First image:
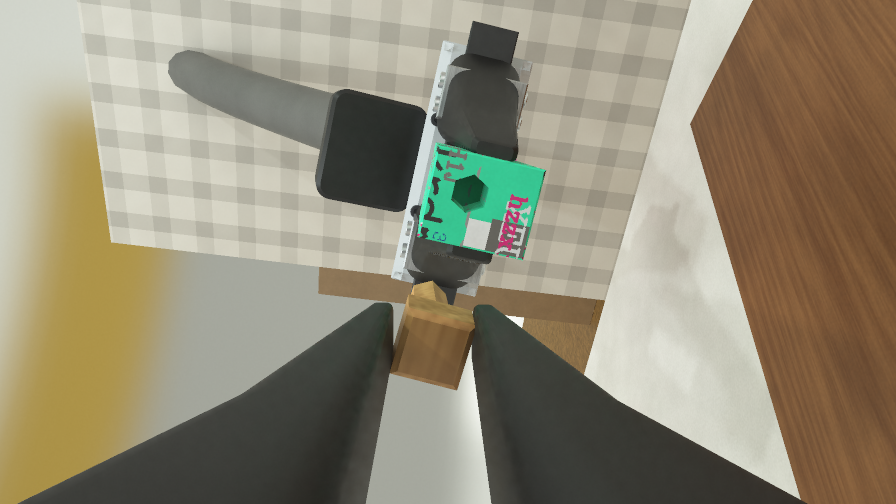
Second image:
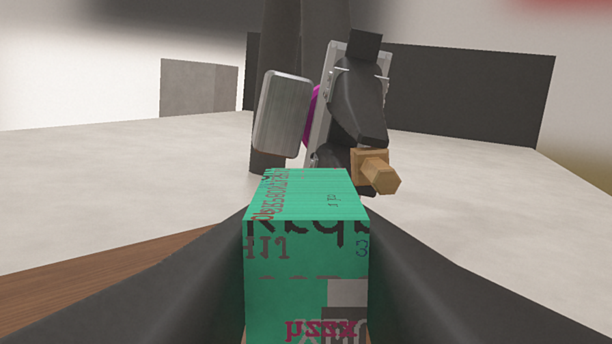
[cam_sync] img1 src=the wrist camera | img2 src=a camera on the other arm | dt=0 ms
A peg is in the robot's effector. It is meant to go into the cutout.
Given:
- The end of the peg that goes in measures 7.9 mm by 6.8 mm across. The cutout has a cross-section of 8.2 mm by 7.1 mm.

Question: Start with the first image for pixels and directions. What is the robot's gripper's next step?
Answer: Twist the peg 3° anticlockwise, as seen from its back end. Shift the peg 9.0 mm to the right and 21.1 mm toward the top of the picture. Then push it straight in.
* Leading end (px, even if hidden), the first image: (426, 298)
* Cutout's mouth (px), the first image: (470, 193)
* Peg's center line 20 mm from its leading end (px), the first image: (430, 326)
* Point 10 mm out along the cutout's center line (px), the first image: (473, 198)
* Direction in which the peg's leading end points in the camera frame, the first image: [-0.06, -0.18, 0.98]
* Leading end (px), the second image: (387, 182)
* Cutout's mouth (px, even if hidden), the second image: (300, 201)
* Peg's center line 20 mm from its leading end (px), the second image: (373, 169)
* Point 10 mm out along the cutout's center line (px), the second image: (300, 191)
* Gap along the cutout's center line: 3.9 mm
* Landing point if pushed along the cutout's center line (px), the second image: (390, 186)
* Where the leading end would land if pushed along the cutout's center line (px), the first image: (427, 293)
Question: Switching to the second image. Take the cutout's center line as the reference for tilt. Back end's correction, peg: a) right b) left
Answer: a
